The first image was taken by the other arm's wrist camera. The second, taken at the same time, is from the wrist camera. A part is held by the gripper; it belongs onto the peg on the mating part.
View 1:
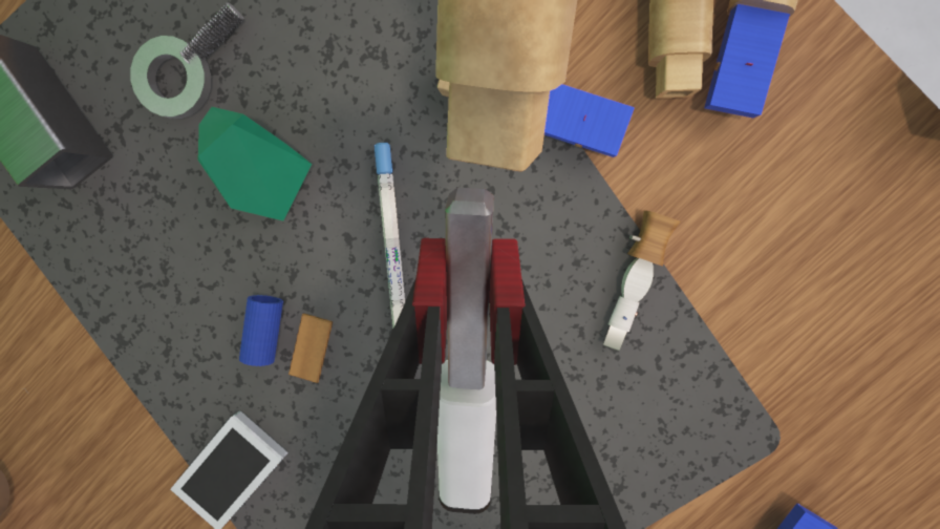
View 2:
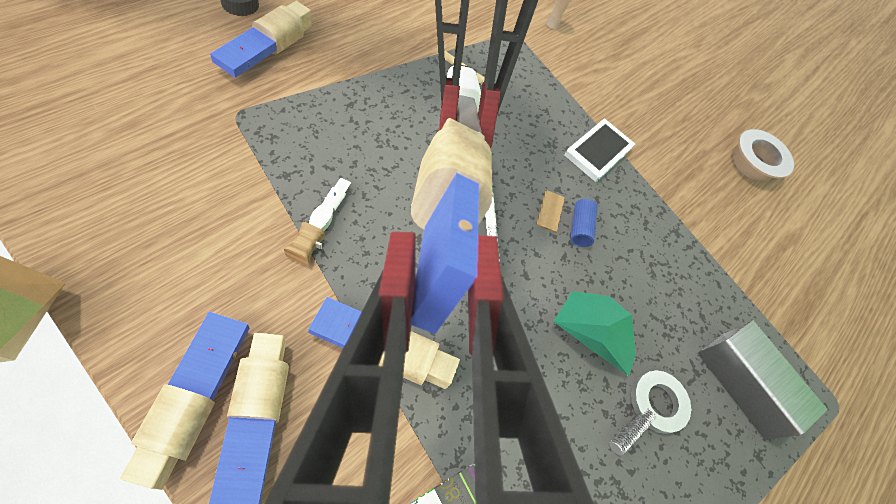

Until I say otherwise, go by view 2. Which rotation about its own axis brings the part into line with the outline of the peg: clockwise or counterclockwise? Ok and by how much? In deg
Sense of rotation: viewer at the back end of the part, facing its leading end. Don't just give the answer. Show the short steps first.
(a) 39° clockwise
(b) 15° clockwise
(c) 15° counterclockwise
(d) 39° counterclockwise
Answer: Across its leading end, its midline runs from [438, 134] to [475, 152]
Matched to the peg, that would run from [437, 139] to [477, 148]
So it's rolled about 15° clockwise
Answer: c
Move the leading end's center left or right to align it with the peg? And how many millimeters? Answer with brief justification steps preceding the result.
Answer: Leading end at [457, 143], peg at [468, 144]
Gap along the axis ≈ 10.4 mm
Pushed straight on, it lands at [456, 134]
Its miss has a component of 10.4 px left
Scale that way ≈ 2.57 px/mm
Offset = 10.4 / 2.57 = 4.0 mm
Answer: Right, 4.0 mm
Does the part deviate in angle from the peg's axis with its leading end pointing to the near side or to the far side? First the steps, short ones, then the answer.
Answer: Leading end at [457, 143]
50 mm back along its center line: [449, 219]
If it were straight, that would be at [461, 202]
The difference has a component of 16.5 px to the far side
At about 3.15 px/mm, that's 16.5 / 3.15 = 5.2 mm
Its back end leans asin(5.2 / 50) = 6° that way, so its leading end points to the near side
Answer: Near side
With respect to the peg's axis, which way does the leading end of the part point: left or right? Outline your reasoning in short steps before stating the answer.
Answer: Leading end at [457, 143]
50 mm back along its center line: [449, 219]
If it were straight, that would be at [461, 202]
The difference has a component of 13.3 px left
At about 3.51 px/mm, that's 13.3 / 3.51 = 3.8 mm
Its back end leans asin(3.8 / 50) = 4° that way, so its leading end points right
Answer: Right
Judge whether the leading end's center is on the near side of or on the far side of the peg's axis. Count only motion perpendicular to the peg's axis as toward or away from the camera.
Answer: Near side
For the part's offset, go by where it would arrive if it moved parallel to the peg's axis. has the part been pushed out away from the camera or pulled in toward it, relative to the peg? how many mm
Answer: pulled in toward the camera, 4.1 mm
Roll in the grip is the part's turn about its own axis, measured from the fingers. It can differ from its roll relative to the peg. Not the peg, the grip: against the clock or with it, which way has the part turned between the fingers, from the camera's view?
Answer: with
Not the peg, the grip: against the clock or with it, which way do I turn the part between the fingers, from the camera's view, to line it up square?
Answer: against
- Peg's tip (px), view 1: [470, 194]
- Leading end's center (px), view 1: [495, 154]
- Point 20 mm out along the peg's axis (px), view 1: [471, 99]
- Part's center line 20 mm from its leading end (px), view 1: [505, 42]
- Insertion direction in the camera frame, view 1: [-0.02, 0.81, 0.59]
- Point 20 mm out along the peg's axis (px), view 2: [470, 162]
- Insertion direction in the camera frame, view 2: [-0.01, -0.53, 0.85]
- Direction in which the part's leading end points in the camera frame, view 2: [0.06, -0.62, 0.78]
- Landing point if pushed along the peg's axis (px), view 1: [493, 202]
